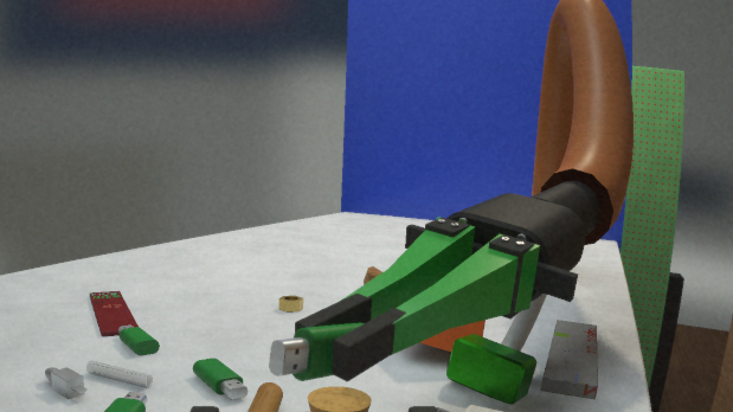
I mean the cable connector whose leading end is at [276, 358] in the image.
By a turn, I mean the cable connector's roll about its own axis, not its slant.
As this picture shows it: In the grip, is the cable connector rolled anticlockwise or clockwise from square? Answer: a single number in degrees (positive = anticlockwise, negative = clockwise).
+7
